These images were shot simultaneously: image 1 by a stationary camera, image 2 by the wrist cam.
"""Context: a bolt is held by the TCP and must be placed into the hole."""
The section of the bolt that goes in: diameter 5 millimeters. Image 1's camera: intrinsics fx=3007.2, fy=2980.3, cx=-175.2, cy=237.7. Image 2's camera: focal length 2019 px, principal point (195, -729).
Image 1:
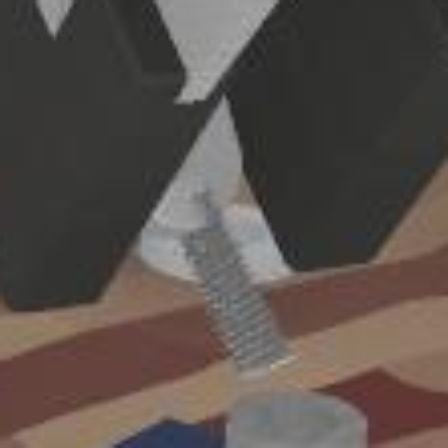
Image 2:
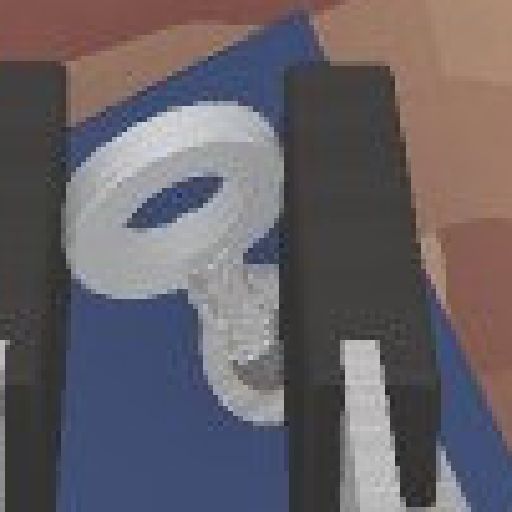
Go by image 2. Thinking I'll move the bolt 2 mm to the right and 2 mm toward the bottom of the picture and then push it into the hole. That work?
Not yet. Swing the bolt's back end 16 degrees to the right and 30 degrees toward the bottom of the picture, pivoting on its tip. Then make that move, and push it straight in.
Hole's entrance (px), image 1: (297, 417)
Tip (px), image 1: (268, 369)
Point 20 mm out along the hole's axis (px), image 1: (317, 173)
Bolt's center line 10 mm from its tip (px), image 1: (211, 252)
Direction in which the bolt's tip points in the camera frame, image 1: [0.43, 0.90, -0.03]
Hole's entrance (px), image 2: (266, 349)
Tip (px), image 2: (245, 330)
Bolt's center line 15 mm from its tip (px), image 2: (195, 240)
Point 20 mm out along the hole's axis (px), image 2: (278, 387)
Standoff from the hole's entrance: 4 mm
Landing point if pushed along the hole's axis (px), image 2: (244, 325)
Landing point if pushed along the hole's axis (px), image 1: (265, 412)

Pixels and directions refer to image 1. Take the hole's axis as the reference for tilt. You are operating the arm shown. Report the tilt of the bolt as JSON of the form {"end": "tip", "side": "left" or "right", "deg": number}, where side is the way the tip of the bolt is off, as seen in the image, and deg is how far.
{"end": "tip", "side": "right", "deg": 30}

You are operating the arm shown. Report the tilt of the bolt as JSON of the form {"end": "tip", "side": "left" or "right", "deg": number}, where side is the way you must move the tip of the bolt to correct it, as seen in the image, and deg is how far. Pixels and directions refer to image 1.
{"end": "tip", "side": "left", "deg": 30}
